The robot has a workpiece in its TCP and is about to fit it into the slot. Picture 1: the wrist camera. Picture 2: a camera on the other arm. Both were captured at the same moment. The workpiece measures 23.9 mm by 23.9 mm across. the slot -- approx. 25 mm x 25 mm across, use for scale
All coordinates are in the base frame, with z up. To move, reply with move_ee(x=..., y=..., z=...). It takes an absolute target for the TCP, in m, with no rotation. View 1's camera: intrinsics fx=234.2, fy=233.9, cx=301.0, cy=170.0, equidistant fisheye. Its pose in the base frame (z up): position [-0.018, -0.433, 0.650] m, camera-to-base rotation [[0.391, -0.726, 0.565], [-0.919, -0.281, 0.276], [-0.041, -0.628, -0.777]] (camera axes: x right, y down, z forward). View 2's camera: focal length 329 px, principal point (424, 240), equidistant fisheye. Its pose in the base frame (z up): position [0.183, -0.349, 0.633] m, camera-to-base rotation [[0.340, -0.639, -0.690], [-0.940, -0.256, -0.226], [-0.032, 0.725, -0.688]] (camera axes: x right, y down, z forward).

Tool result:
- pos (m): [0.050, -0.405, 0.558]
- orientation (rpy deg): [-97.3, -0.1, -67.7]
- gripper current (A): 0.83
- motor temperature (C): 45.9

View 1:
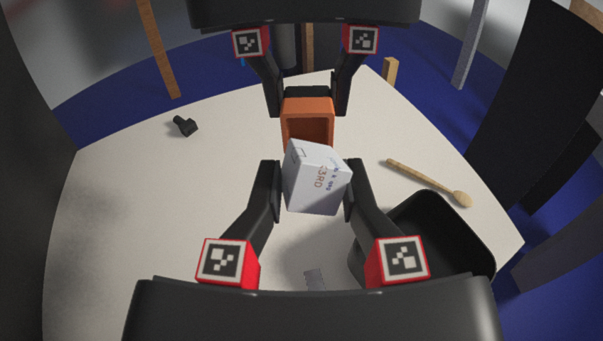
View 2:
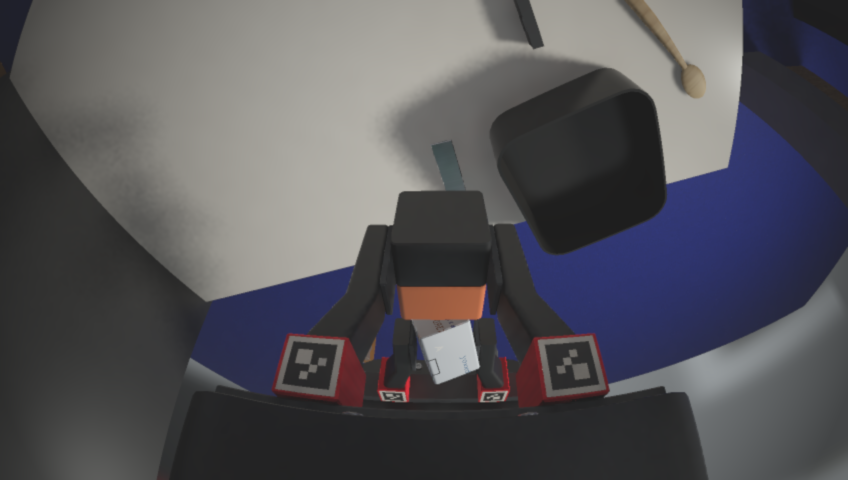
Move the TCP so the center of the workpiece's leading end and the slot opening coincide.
move_ee(x=0.071, y=-0.398, z=0.558)
